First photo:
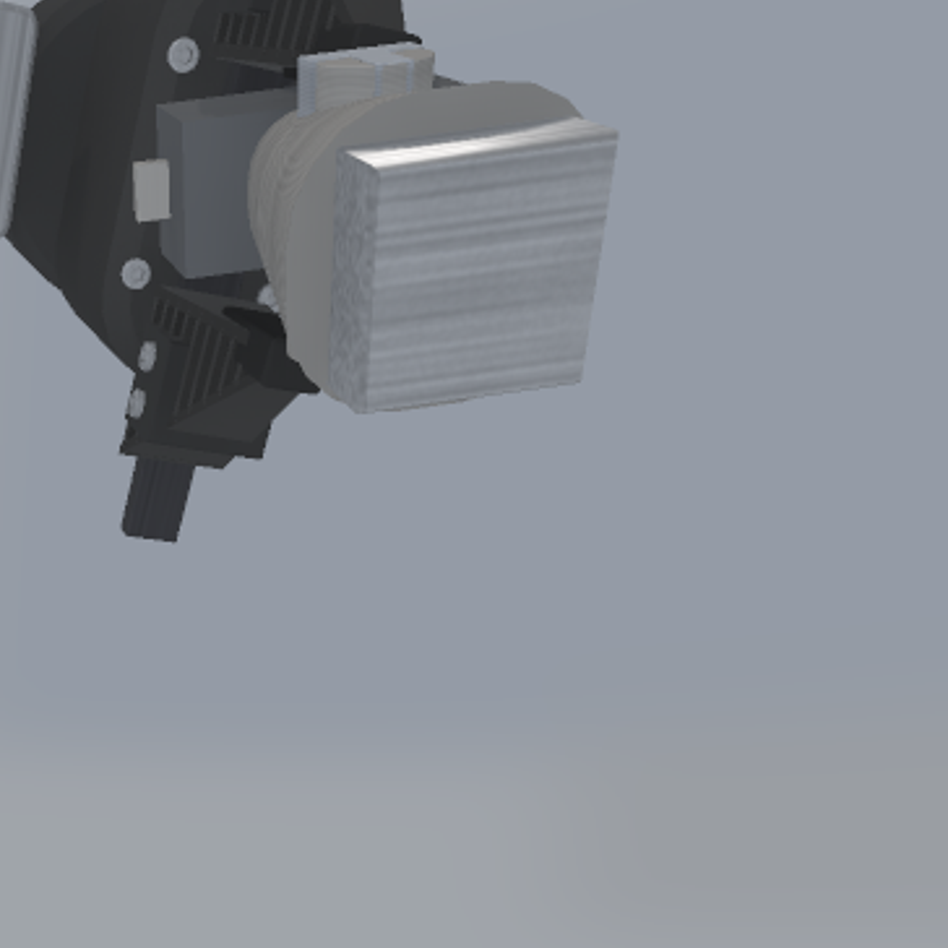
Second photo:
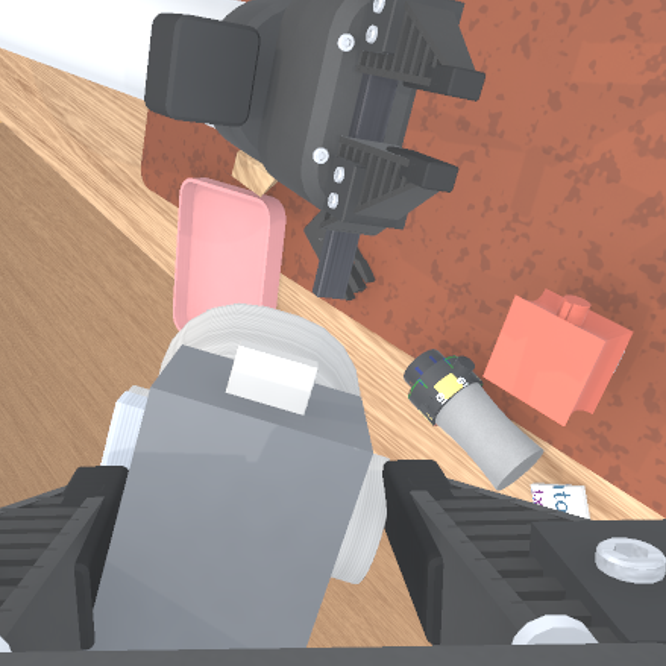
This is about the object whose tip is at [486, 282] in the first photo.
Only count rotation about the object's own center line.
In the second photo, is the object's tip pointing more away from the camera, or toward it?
Away

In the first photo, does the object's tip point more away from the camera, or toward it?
Toward

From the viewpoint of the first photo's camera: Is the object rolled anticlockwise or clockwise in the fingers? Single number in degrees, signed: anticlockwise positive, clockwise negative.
17.0

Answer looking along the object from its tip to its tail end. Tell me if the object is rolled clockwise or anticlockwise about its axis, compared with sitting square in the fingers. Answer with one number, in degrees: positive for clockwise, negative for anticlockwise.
-17.0

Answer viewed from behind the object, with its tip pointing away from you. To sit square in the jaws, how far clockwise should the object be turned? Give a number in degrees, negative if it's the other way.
-17.0
